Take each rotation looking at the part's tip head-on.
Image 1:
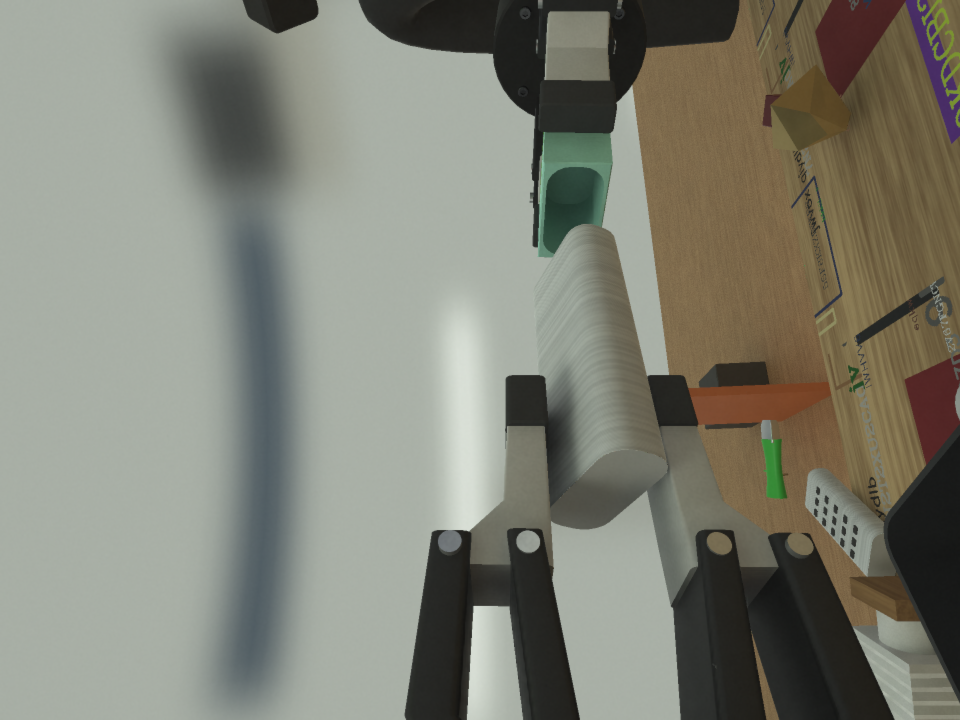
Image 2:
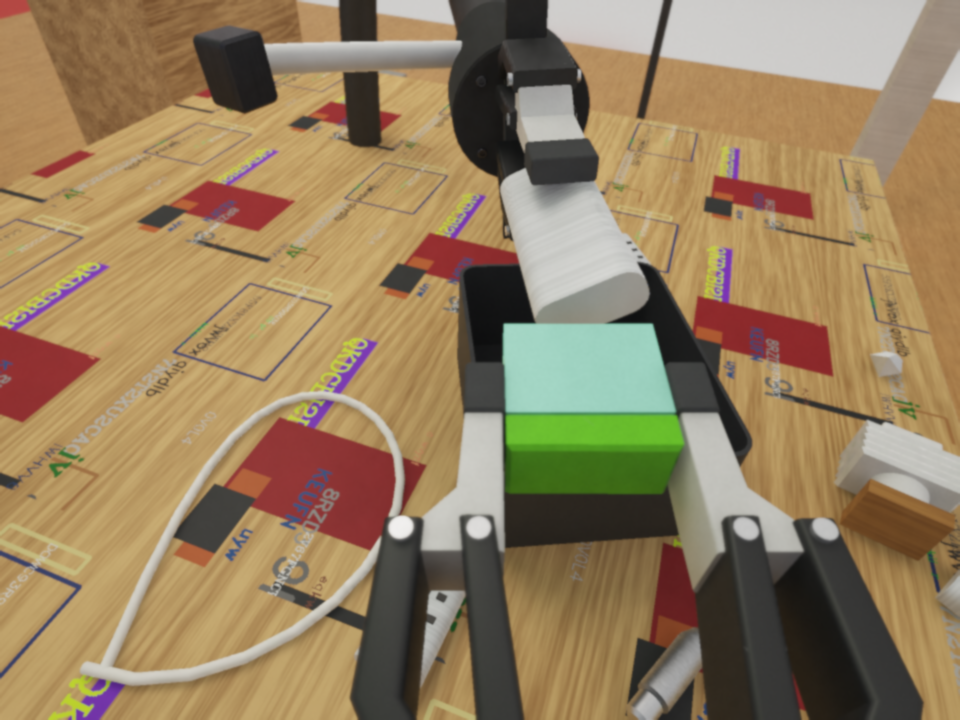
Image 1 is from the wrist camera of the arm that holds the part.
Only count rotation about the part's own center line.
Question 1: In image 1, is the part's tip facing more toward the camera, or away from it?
away

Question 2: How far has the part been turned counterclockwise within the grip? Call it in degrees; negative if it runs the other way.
+24

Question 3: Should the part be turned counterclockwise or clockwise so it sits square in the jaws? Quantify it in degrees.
clockwise, 24°
